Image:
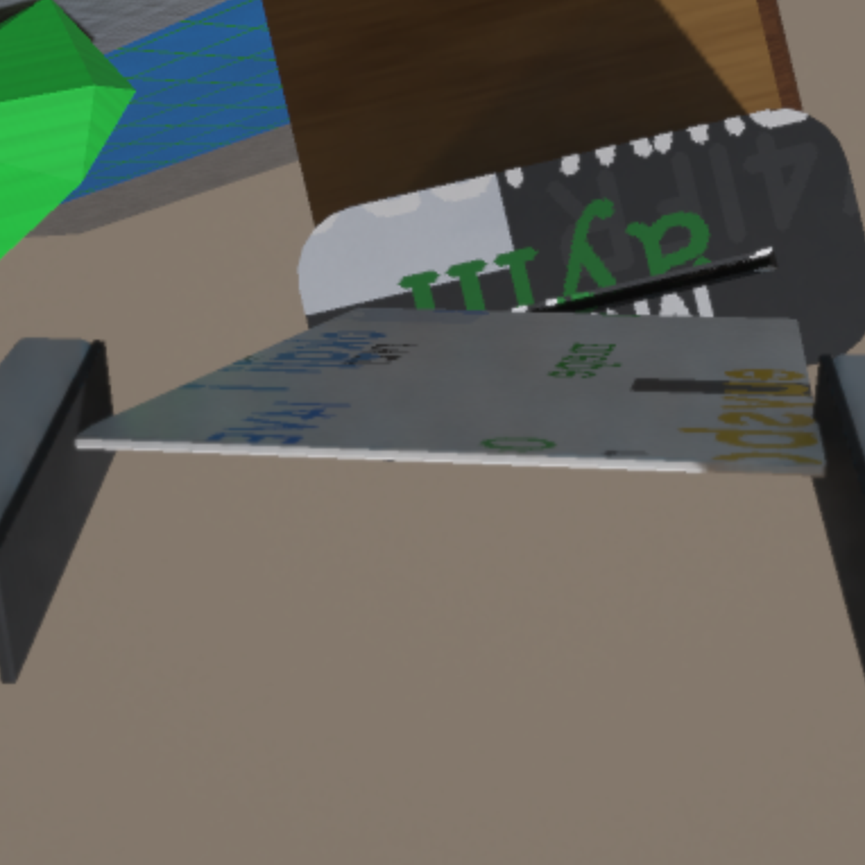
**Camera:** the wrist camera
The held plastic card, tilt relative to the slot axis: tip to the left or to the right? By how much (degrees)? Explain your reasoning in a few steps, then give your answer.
Tip at [574, 316]
50 mm back along its center line: [512, 378]
If it were straight, that would be at [591, 301]
The difference has a component of 78.5 px to the left
At about 10.89 px/mm, that's 78.5 / 10.89 = 7.2 mm
Its back end leans asin(7.2 / 50) = 8° that way, so its tip points to the right
=> 8° right
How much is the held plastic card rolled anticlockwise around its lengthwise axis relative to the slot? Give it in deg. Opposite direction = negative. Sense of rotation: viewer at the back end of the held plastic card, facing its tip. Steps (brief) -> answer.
Across its tip, its midline runs from [370, 311] to [785, 322]
Matched to the slot, that would run from [376, 361] to [780, 269]
So it's rolled about 14° clockwise
=> -14
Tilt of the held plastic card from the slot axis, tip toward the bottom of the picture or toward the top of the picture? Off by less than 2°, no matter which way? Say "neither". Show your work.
Tip at [574, 316]
50 mm back along its center line: [512, 378]
If it were straight, that would be at [591, 301]
The difference has a component of 76.5 px toward the bottom of the picture
At about 10.89 px/mm, that's 76.5 / 10.89 = 7.0 mm
Its back end leans asin(7.0 / 50) = 8° that way, so its tip points toward the top of the picture
=> Up
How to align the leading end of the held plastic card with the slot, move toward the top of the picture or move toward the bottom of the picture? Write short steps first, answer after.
Tip at [574, 316], slot at [568, 307]
Gap along the axis ≈ 13.7 mm
Pushed straight in, it lands at [570, 319]
Its miss has a component of 12.3 px toward the bottom of the picture
Scale that way ≈ 7.63 px/mm
Offset = 12.3 / 7.63 = 1.6 mm
=> Up
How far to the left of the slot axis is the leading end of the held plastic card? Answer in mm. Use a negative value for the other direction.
-0.3
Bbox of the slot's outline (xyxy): [368, 254, 767, 359]
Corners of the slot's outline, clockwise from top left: [368, 347], [764, 254], [767, 266], [371, 359]
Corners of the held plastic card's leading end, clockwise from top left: [369, 307], [785, 318], [785, 325], [370, 314]
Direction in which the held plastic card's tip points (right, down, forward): [0.13, -0.13, 0.98]
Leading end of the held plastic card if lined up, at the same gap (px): [571, 303]
